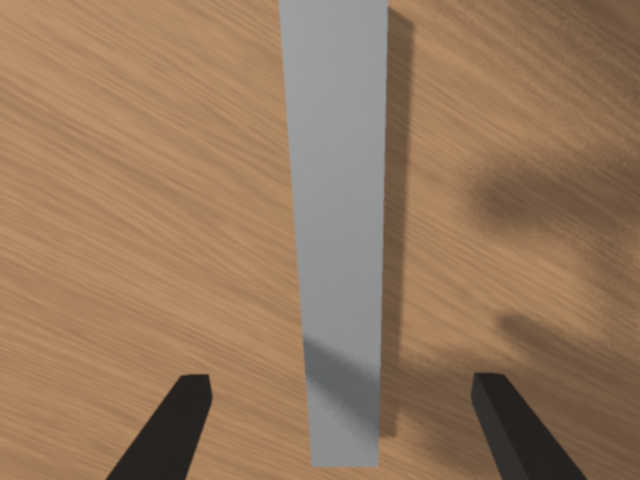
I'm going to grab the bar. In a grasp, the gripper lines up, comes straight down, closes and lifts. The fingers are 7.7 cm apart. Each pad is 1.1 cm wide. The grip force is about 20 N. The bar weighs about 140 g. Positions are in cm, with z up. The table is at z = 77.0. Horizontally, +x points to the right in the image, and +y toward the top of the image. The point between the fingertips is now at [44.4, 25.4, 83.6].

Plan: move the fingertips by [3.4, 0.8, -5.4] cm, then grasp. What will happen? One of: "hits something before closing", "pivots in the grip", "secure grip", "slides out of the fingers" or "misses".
hits something before closing
